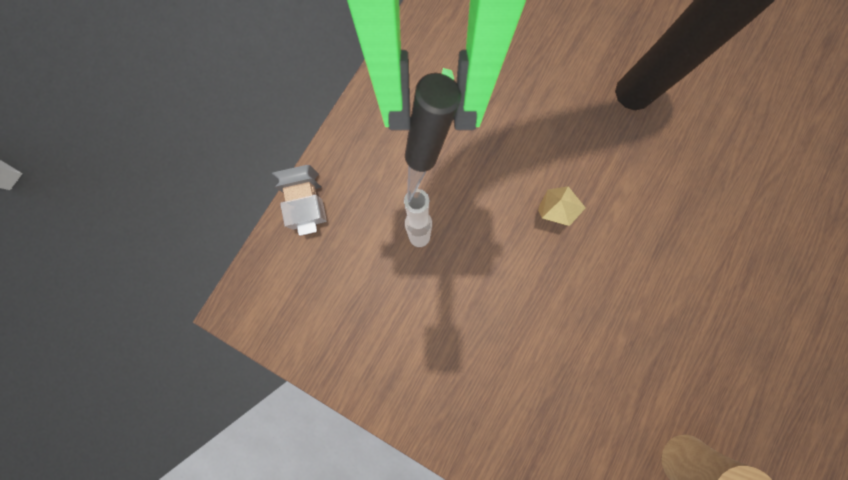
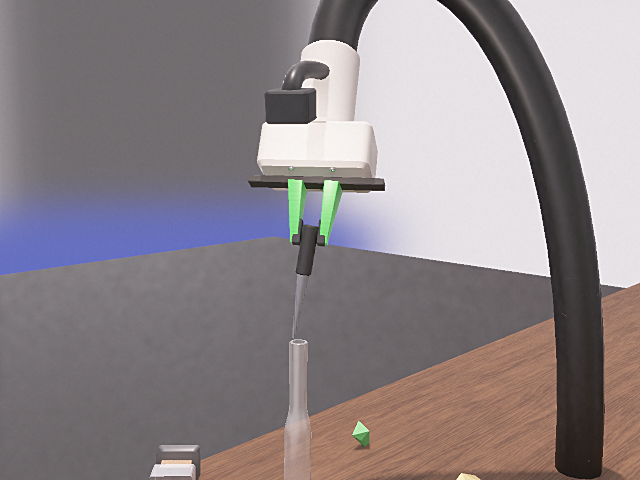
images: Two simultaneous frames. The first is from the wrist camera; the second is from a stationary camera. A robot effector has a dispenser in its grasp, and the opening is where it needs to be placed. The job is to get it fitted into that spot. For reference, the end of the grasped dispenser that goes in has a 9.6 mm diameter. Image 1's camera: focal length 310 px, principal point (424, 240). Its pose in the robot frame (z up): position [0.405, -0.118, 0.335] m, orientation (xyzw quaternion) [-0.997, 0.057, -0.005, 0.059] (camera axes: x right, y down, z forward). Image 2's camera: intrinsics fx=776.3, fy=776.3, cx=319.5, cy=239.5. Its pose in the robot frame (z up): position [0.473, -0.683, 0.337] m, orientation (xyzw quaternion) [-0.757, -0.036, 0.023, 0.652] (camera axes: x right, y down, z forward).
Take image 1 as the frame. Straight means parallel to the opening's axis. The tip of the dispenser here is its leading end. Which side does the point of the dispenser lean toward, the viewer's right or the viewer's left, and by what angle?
The viewer's left, 8°
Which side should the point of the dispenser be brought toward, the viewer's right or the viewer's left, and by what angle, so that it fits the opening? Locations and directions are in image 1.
The viewer's right, 8°
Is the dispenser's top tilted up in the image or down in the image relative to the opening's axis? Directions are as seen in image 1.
Up
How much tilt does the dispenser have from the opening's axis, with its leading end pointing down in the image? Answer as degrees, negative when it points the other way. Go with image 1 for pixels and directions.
5
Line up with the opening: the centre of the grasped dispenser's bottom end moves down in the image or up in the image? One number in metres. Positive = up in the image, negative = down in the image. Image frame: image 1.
0.001
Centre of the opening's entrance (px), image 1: (416, 200)
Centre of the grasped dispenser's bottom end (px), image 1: (408, 200)
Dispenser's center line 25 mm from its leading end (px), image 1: (413, 184)
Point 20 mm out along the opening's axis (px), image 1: (415, 191)
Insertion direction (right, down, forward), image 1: [0.00, 0.12, 0.99]
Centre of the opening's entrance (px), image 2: (298, 341)
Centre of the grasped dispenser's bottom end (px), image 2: (293, 337)
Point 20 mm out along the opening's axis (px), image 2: (298, 317)
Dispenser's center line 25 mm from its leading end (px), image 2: (297, 308)
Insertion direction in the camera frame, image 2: [-0.01, 0.99, 0.15]
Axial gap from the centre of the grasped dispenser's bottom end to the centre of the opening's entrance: 0.003 m
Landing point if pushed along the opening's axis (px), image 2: (293, 341)
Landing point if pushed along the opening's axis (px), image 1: (408, 201)
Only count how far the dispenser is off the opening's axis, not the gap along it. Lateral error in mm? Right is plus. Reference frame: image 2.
-4 mm
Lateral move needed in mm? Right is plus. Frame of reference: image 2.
4 mm
